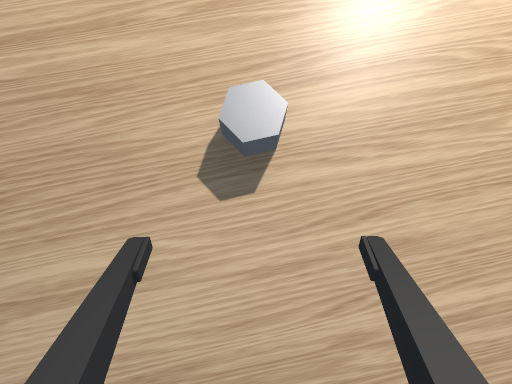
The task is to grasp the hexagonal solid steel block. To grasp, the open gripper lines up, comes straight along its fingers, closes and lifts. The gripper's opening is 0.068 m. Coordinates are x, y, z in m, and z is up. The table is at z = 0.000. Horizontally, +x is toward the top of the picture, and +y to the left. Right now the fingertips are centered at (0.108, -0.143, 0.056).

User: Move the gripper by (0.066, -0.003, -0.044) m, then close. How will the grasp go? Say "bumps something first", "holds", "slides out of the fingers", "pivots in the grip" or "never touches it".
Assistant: holds

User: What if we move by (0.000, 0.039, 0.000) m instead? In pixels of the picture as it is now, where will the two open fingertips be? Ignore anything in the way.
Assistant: (31, 241) and (239, 240)

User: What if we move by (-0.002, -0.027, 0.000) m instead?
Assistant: (234, 248) and (443, 248)
